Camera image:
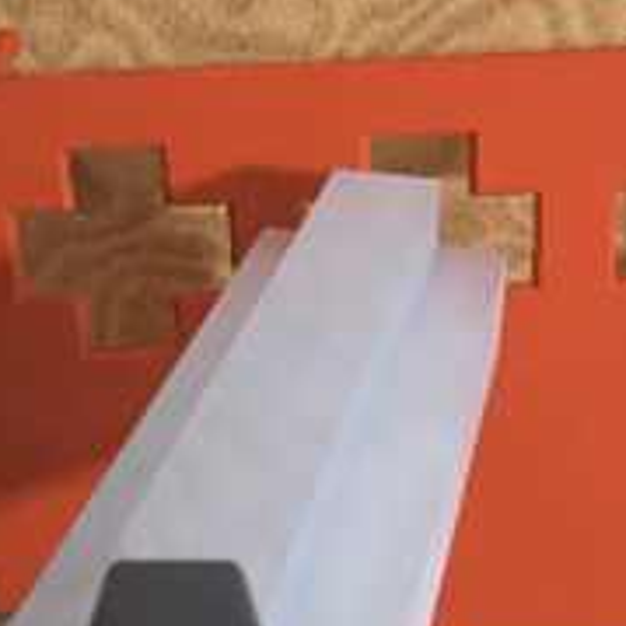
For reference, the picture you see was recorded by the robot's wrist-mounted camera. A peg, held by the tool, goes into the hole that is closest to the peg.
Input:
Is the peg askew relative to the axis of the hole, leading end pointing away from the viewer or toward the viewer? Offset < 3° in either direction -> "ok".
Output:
ok
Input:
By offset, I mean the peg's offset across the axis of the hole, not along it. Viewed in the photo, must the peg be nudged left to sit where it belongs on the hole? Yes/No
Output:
No
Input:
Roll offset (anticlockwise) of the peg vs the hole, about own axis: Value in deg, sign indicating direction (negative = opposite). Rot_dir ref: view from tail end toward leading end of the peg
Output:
-5
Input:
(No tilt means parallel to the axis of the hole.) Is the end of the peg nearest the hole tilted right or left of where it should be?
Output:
right
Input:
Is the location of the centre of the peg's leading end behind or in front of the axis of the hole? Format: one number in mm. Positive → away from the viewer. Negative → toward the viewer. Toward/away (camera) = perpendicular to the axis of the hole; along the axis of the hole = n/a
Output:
-2
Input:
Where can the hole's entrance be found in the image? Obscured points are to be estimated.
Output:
[420, 246]
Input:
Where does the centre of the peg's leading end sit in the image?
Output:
[381, 288]
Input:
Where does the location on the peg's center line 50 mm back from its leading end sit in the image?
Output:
[298, 480]
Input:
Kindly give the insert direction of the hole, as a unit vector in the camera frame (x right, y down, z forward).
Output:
[0.12, -0.44, 0.89]
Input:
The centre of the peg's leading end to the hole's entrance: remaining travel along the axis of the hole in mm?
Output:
20 mm
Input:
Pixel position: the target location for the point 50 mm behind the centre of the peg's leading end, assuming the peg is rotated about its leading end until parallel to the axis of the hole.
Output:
[380, 481]
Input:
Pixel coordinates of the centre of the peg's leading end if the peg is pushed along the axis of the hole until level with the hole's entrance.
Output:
[381, 233]
